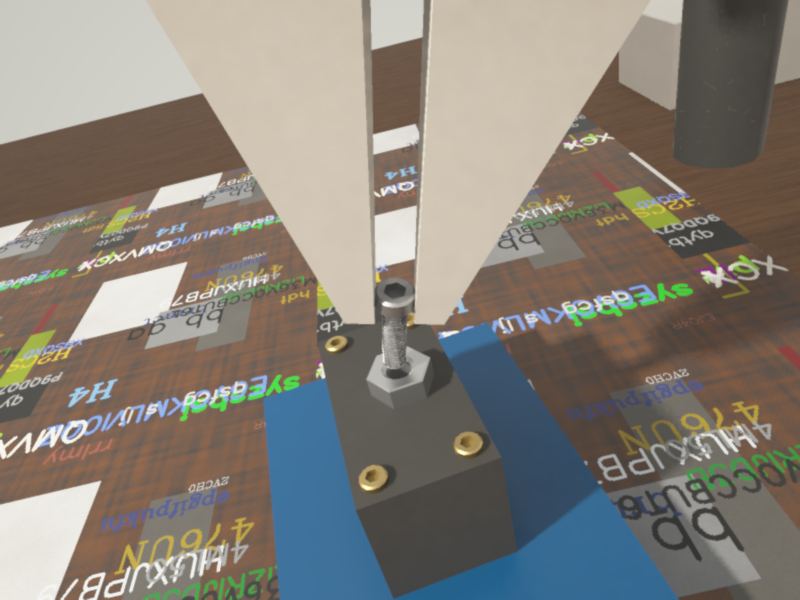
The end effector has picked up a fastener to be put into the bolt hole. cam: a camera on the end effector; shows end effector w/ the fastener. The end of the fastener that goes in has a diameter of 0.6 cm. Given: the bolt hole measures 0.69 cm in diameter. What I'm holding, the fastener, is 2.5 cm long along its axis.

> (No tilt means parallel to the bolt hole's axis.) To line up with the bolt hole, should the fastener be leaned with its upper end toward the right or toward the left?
Its upper end should be leaned toward the left.
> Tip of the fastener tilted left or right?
Left
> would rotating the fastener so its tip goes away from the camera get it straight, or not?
no
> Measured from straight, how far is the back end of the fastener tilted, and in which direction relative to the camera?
13°, toward the camera
